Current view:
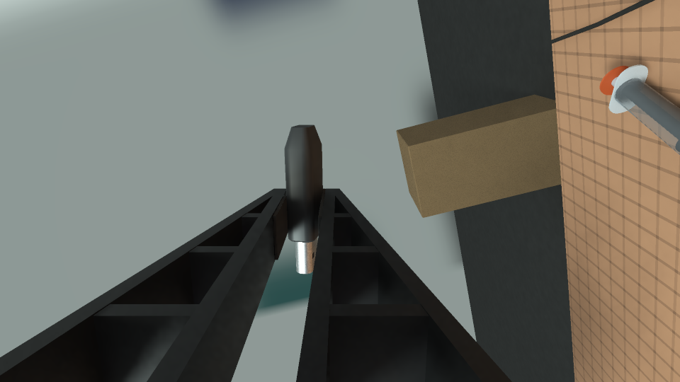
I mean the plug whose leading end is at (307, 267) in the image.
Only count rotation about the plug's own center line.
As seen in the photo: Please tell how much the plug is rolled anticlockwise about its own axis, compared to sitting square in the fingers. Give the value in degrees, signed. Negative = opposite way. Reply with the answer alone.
-13
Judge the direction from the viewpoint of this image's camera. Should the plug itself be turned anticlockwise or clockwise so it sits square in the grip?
Anticlockwise
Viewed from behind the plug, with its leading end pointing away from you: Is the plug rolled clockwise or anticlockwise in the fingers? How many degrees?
13° clockwise
